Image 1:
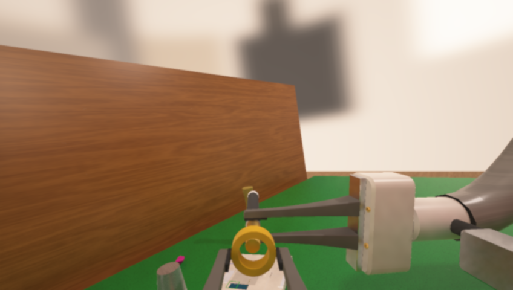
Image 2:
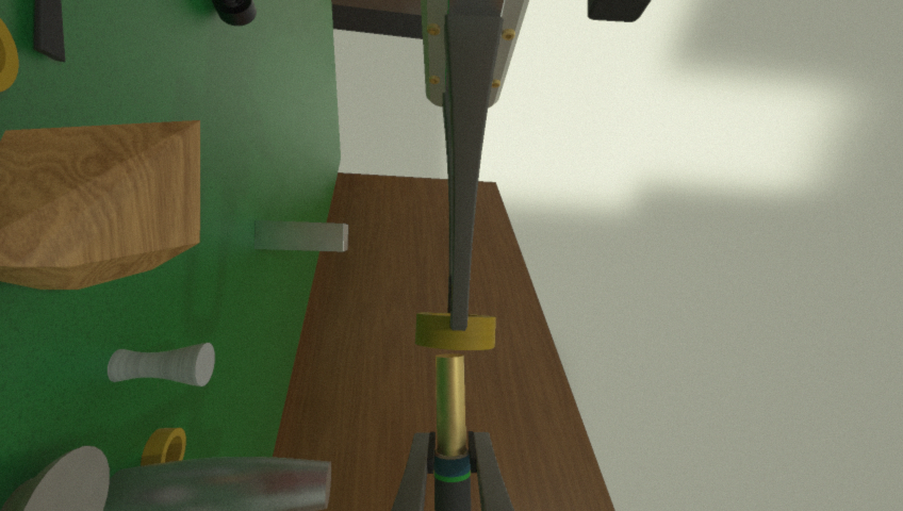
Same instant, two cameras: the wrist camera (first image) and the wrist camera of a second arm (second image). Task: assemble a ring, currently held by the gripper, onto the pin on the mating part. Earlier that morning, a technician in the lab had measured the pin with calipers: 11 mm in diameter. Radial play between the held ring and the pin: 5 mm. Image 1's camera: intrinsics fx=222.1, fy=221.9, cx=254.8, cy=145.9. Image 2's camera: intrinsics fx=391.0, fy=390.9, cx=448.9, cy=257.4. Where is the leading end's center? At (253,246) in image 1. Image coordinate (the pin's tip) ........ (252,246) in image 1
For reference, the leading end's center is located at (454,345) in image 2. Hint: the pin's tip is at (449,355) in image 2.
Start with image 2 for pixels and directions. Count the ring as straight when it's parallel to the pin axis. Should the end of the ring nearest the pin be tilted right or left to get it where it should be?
right

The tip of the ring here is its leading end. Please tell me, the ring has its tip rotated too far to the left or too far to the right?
Too far to the left.

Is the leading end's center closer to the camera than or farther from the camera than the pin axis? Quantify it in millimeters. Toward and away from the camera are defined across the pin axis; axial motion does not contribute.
0.6 mm closer

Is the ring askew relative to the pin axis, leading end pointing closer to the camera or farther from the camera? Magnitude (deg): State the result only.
0°
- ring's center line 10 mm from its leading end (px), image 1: (253,253)
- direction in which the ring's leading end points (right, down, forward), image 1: [-0.02, -0.01, 1.00]
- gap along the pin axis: 4.0 mm
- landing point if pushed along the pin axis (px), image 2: (454,355)
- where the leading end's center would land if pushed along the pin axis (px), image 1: (253,243)

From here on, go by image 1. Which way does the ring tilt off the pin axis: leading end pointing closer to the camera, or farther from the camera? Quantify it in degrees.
4° farther

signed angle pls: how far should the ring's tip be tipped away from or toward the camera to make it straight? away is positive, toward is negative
-4°
